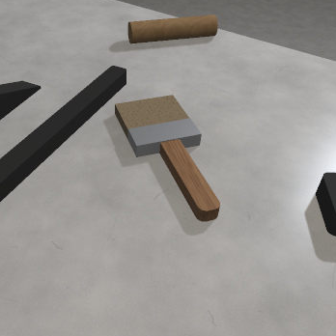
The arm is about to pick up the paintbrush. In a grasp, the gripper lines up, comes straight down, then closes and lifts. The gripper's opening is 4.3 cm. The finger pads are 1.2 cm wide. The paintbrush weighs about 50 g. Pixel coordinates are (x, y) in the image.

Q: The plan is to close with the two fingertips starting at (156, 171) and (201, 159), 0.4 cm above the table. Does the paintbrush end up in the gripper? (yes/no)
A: yes
